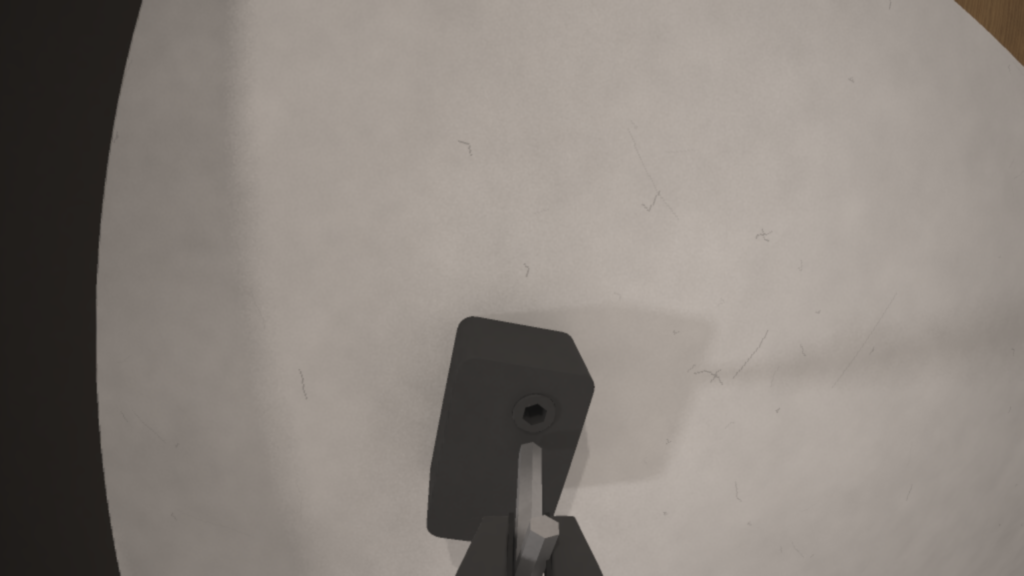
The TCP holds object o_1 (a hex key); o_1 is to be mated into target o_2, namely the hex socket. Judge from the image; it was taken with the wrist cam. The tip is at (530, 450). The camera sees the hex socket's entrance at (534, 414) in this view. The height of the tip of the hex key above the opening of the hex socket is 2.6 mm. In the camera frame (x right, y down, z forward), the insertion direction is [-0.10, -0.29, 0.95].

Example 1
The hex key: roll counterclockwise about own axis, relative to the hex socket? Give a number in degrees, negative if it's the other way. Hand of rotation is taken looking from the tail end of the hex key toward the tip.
0.8
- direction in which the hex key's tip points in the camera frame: [0.03, -0.35, 0.93]
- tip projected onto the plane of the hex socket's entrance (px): (529, 445)
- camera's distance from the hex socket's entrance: 15.3 cm
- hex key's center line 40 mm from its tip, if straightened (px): (551, 548)

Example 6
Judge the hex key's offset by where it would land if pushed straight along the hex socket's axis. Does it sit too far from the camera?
Yes.

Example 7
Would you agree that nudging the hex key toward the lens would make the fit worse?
No
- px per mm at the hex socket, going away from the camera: 3.1

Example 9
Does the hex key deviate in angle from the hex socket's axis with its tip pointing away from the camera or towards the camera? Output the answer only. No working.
towards

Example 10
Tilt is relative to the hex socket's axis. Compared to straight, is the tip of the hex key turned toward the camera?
Yes
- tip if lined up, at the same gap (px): (535, 419)

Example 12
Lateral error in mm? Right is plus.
-3 mm

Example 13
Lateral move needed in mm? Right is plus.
3 mm
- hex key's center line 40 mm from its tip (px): (527, 557)

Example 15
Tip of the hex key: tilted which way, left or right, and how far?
7.9° to the right

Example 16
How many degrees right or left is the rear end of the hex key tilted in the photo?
7.9° left.
